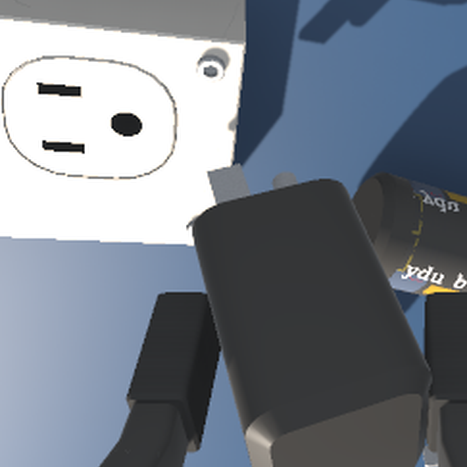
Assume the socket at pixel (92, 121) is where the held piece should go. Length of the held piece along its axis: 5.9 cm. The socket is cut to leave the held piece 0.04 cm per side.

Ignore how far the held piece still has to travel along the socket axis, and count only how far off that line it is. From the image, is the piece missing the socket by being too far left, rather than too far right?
No
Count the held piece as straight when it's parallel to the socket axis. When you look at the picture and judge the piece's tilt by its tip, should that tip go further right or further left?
The tip should go further right.
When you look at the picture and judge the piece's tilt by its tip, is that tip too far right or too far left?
The tip is too far left.
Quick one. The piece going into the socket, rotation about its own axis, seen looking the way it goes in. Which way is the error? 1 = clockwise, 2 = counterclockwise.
2
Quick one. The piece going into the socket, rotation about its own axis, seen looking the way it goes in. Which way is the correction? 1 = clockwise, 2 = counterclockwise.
1
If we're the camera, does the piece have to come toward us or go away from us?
toward us
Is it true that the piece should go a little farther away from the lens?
No
